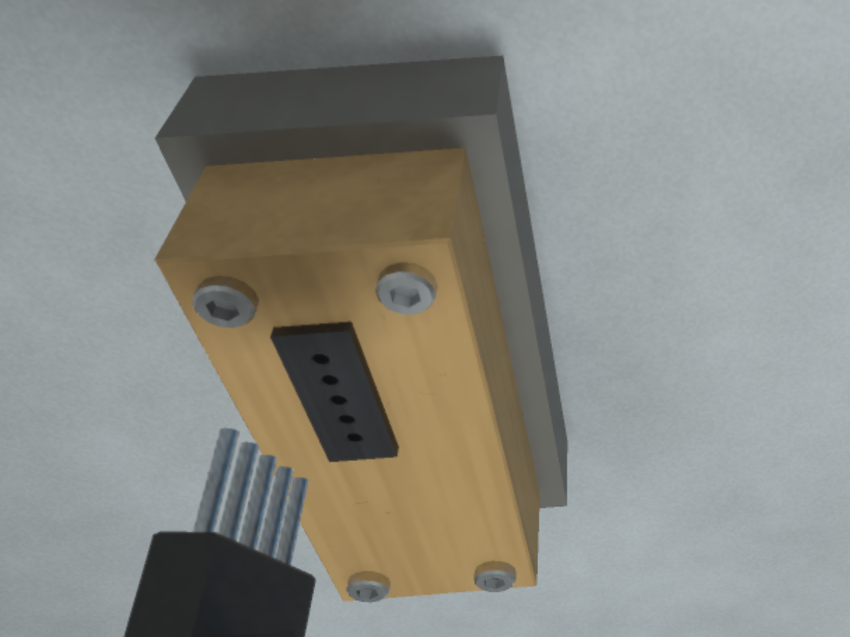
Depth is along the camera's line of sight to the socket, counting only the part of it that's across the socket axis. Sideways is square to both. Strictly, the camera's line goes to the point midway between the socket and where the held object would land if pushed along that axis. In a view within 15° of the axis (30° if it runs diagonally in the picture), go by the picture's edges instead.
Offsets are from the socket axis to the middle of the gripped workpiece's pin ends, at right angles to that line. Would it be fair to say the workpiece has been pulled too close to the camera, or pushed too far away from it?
pulled
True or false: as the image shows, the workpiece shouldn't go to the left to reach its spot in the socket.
True
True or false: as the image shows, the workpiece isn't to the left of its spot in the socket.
False
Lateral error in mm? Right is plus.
-4.8 mm
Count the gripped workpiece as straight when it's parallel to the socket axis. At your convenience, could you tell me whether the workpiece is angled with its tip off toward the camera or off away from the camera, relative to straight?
Toward
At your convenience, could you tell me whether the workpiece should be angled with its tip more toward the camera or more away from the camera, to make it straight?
Away
